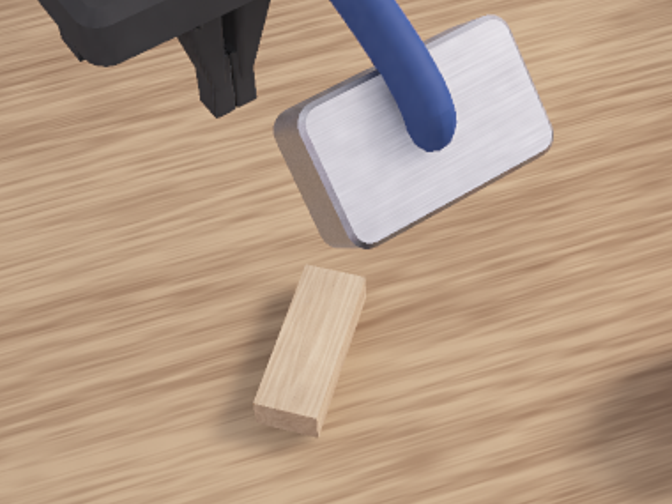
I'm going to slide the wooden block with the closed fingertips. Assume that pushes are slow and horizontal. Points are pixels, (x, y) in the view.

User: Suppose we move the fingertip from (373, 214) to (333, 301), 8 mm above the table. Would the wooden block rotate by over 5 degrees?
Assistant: No
